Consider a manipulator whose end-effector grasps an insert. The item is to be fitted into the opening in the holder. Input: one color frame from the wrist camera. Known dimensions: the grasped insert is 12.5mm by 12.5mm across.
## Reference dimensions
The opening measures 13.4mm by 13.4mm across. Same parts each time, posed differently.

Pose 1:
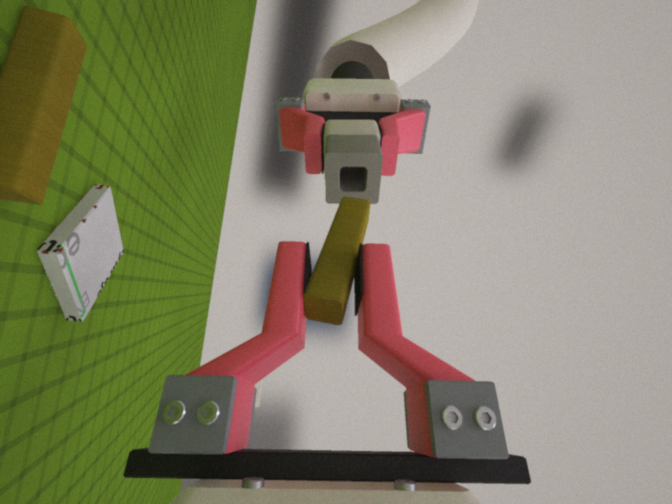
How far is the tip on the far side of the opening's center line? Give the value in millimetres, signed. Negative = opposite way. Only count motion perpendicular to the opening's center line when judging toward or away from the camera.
0
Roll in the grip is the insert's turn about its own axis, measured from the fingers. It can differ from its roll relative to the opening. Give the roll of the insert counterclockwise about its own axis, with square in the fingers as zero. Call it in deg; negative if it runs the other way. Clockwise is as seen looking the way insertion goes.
1
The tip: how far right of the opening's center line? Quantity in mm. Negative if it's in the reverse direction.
0
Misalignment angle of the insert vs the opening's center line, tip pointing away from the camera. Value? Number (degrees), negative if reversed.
-1

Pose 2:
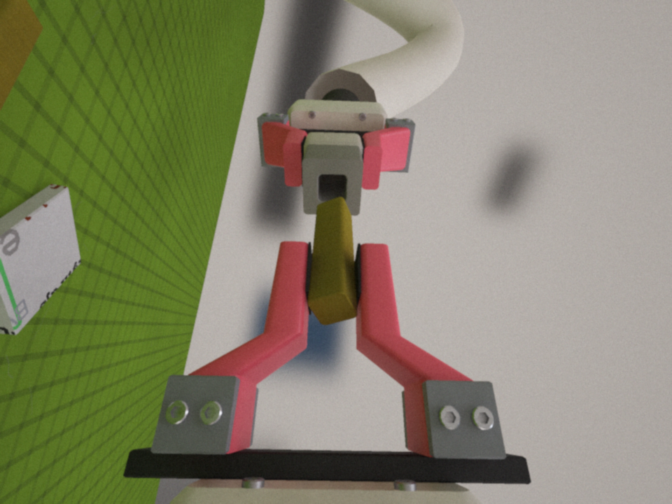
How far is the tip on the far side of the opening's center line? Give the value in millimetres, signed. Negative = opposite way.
4
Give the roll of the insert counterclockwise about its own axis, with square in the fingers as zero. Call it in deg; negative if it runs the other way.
24
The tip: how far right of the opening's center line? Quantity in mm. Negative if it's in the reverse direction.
1
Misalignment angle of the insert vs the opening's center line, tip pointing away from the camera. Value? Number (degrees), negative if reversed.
-7

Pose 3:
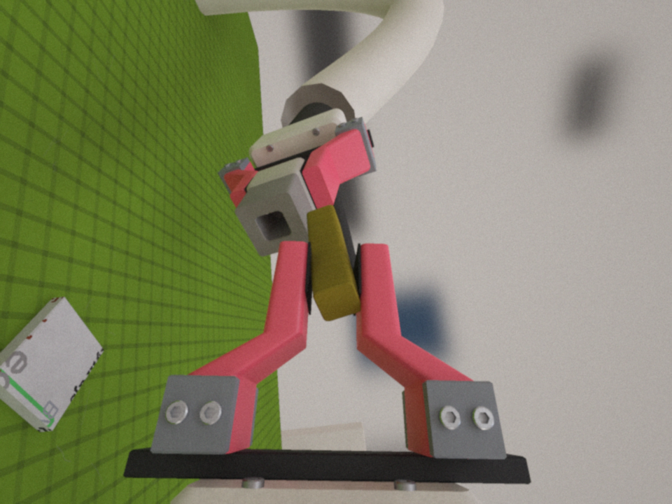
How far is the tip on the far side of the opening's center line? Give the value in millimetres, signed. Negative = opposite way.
-13
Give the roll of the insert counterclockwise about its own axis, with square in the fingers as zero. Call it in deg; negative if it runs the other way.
20
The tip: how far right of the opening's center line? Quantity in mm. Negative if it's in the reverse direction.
21
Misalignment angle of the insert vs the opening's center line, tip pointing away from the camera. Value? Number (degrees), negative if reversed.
4

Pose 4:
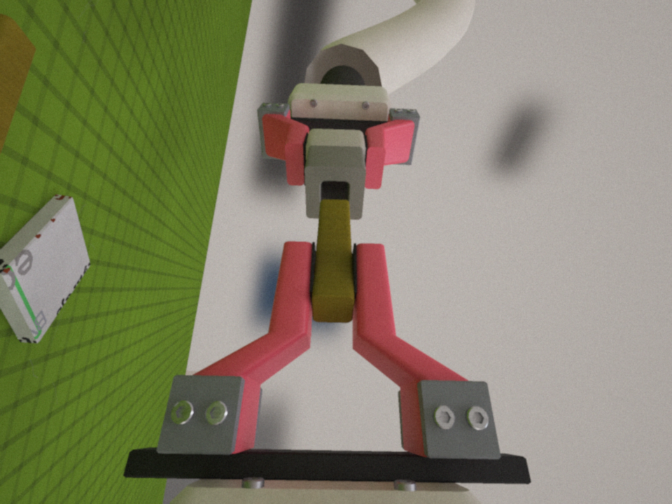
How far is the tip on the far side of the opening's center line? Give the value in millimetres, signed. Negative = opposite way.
0
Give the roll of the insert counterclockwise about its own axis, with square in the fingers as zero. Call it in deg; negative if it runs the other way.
0
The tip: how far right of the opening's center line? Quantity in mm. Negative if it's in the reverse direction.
0
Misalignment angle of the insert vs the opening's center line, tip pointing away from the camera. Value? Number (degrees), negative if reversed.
0

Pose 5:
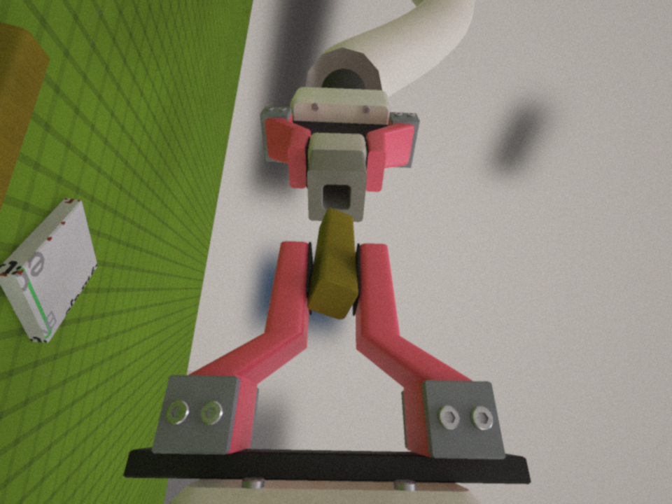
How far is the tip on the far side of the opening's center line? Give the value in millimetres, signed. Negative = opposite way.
3
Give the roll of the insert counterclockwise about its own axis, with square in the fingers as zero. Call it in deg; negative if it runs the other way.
-21
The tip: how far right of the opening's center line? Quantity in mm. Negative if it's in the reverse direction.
0
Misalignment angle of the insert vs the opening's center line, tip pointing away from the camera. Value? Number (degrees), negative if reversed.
10

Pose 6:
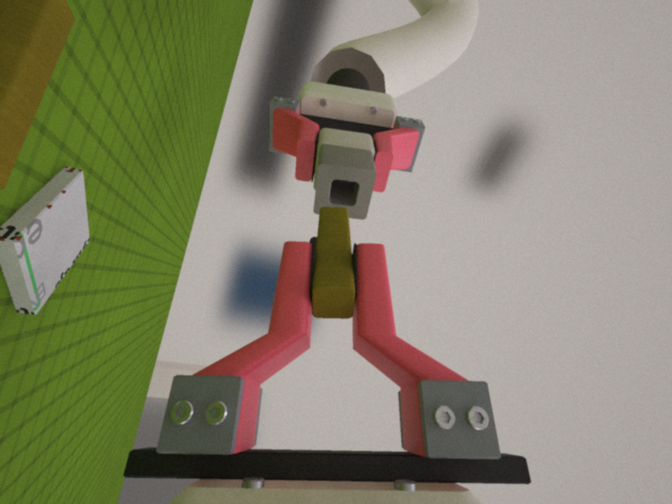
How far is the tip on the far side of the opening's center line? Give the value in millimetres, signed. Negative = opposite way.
1
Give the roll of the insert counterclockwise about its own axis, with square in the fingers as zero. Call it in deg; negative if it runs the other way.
0
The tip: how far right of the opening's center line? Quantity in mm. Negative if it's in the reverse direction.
-5
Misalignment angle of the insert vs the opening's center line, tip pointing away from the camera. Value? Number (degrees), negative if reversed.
7

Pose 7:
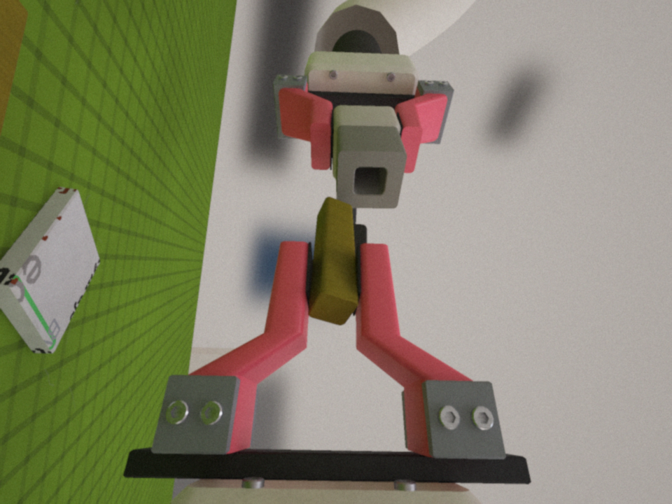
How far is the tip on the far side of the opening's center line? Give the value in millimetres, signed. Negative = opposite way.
9
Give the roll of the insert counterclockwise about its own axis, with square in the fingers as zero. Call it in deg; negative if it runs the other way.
-22
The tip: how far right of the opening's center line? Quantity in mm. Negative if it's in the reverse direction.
-16
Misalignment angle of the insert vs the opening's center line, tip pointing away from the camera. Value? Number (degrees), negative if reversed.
5

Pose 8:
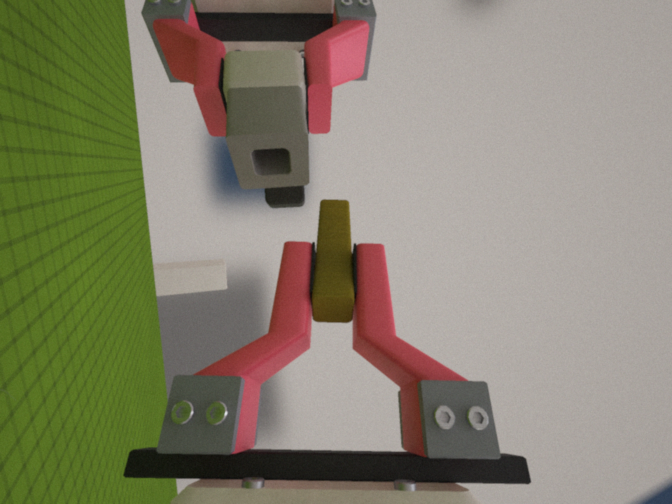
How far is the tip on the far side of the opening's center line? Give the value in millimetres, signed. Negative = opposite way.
25
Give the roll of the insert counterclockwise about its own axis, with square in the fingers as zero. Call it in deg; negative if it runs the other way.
0
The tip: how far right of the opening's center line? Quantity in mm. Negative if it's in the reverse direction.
23
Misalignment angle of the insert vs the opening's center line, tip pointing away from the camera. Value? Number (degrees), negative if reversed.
23
